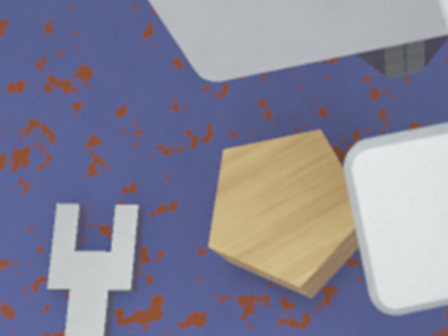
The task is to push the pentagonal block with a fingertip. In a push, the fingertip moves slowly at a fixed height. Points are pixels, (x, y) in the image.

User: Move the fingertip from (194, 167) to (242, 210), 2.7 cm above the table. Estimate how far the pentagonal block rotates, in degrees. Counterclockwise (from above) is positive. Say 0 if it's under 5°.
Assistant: 14
